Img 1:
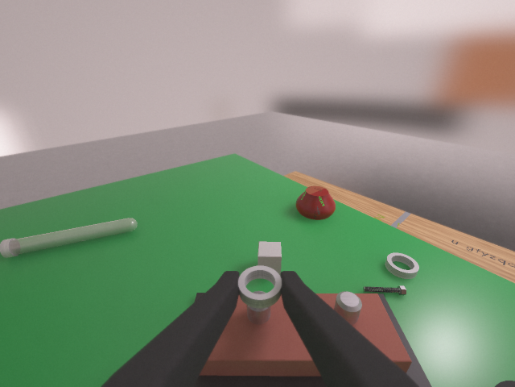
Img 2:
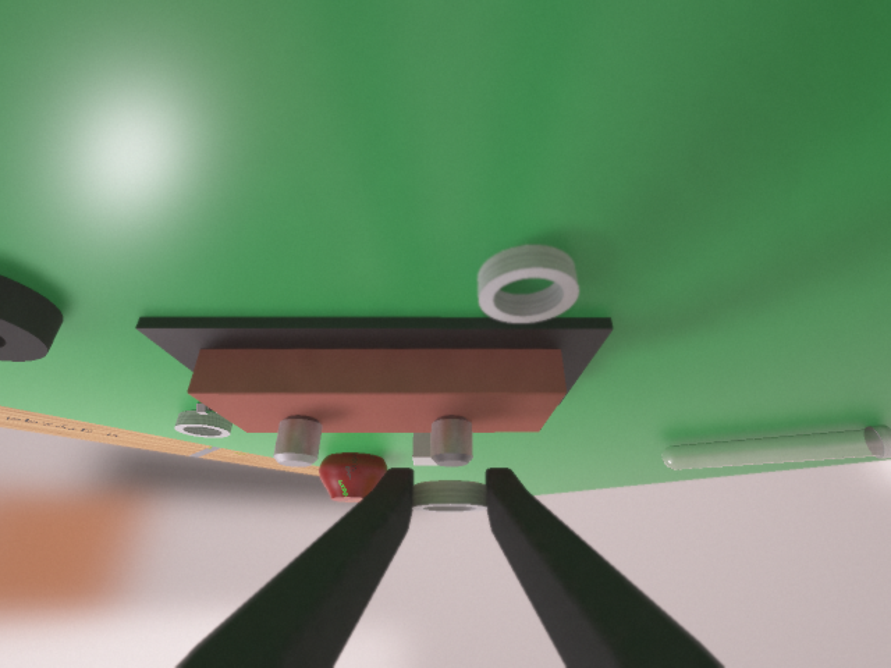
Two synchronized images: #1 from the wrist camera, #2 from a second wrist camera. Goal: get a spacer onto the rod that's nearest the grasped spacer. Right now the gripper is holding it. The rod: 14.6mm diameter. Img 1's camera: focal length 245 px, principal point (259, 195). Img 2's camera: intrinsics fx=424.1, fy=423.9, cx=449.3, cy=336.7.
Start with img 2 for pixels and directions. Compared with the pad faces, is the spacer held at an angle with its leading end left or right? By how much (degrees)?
0°
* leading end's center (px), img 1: (259, 290)
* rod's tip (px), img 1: (258, 298)
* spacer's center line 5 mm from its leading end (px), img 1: (259, 283)
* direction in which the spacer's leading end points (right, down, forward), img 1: [0.00, 0.88, 0.47]
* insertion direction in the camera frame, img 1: [0.00, 0.88, 0.47]
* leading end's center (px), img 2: (449, 486)
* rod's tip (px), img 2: (451, 463)
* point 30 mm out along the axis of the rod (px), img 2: (452, 562)
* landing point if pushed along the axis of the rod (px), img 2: (449, 463)
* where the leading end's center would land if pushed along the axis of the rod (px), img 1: (260, 298)
